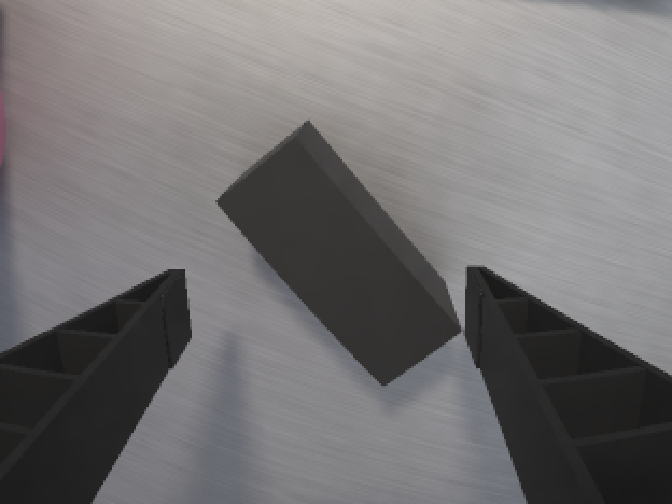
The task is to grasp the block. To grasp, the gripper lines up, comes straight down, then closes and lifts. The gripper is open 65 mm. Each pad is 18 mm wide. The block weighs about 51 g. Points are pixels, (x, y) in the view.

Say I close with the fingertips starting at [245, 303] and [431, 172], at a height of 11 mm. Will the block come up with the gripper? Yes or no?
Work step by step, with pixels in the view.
Way in: clear.
The fingers overlap it by 24 mm from their tips.
Width at the pads: 25 mm
Once gripped, the pads press on it head-on.
Weight: about 51 g
Center of mass: [343, 248], 1 mm horizontally from the middle of where it's gripped
The pads can hold that.
Answer: Yes
